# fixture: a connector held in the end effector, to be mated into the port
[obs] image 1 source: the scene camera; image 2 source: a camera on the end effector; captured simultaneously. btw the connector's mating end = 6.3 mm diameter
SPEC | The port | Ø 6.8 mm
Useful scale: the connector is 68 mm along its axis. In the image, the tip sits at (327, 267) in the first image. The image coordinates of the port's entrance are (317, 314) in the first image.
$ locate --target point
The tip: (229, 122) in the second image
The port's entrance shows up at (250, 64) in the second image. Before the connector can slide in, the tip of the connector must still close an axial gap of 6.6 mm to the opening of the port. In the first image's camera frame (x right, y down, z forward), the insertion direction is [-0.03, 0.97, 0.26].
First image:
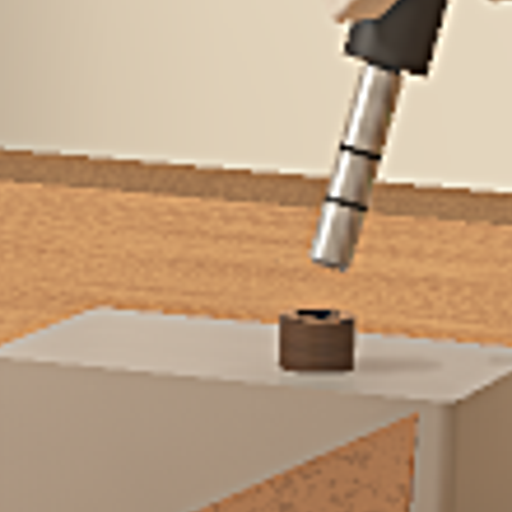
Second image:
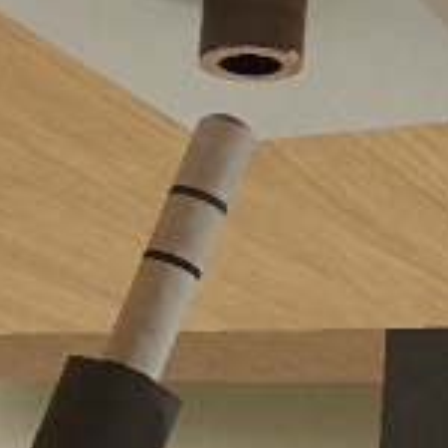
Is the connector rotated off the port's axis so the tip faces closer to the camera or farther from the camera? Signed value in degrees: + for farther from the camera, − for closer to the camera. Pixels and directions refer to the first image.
-10
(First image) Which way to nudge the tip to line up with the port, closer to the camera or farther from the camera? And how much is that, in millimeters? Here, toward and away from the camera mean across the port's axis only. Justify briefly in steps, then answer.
The first image: tip at (327, 267), port at (317, 314)
The second image: tip at (229, 122), port at (250, 64)
Let g be the gap along the axis, d the offset away from the first image's camera, and s the offset to the right in the first image
s ≈ 1.3 mm
In the first image it looks 6.7 mm out along the axis: 0.98 g + 0.18 d = 6.7
In the second image it looks -1.7 mm across the axis (right is positive): -0.69 d - 0.73 s = -1.7
Solving: g = 6.6 mm, d = 1.1 mm
Answer: Closer, 1.1 mm
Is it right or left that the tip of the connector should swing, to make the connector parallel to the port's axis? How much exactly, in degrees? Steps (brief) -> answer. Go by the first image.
Tip at (327, 267)
30 mm back along its center line: (385, 64)
If it were straight, that would be at (334, 58)
The difference has a component of 51.1 px right
At about 6.97 px/mm, that's 51.1 / 6.97 = 7.3 mm
Its back end leans asin(7.3 / 30) = 14° that way, so its tip points left
Answer: Right, 14°
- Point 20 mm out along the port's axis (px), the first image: (321, 175)
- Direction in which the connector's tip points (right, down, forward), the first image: [-0.27, 0.96, 0.09]
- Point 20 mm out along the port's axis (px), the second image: (236, 246)
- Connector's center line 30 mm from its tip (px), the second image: (124, 380)
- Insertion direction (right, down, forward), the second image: [0.10, -0.98, 0.16]
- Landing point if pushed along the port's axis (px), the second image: (234, 63)
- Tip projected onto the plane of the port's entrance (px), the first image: (326, 313)
